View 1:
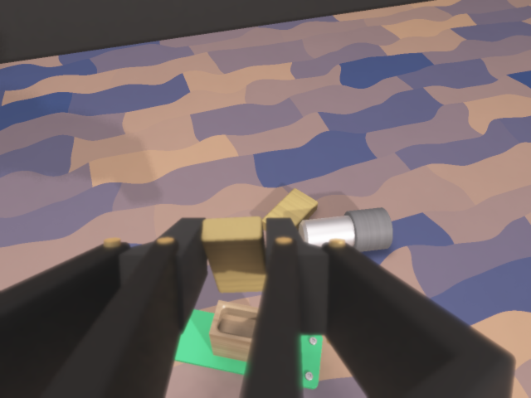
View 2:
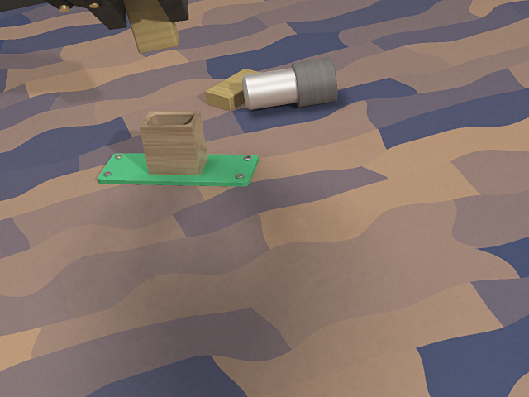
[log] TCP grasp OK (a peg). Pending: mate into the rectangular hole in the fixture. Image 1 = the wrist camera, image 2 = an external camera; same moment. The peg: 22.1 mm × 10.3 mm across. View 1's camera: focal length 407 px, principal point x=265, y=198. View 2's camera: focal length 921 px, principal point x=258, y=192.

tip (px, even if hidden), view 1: x=244, y=282
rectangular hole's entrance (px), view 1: x=242, y=321
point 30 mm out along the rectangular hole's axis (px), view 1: x=241, y=295
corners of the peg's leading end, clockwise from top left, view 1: x=220, y=273, x=268, y=271, x=268, y=290, x=219, y=292
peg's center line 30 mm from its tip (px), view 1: x=234, y=242
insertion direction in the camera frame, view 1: [-0.03, 0.64, 0.77]
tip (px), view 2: x=159, y=46
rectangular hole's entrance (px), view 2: x=169, y=118
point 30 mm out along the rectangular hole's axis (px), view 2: x=161, y=69
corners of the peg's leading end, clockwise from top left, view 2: x=141, y=47, x=179, y=39, x=177, y=46, x=139, y=53
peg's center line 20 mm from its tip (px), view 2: x=149, y=11
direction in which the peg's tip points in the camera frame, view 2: [0.21, 0.84, 0.50]
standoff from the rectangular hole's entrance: 44 mm
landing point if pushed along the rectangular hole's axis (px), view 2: x=172, y=118
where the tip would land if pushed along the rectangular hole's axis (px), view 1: x=245, y=322

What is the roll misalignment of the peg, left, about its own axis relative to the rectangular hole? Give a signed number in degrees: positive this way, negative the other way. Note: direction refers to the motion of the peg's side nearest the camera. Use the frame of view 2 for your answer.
-10.7

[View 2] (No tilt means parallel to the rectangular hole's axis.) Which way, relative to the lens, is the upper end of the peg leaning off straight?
Away from the lens

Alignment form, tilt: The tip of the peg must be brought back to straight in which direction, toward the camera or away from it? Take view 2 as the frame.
The tip must be brought back 2.1° away from the camera.

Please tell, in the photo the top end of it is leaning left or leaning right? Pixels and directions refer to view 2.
left

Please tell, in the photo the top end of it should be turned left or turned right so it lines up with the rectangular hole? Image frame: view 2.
right

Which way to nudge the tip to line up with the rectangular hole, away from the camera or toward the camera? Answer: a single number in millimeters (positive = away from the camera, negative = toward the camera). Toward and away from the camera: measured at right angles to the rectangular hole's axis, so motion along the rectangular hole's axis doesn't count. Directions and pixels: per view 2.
1

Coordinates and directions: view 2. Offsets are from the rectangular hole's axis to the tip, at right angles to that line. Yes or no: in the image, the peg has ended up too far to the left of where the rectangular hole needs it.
No

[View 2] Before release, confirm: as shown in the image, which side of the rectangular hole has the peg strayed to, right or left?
Right

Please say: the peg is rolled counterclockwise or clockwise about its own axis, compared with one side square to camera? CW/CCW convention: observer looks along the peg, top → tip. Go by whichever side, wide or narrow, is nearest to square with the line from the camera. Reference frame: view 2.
clockwise
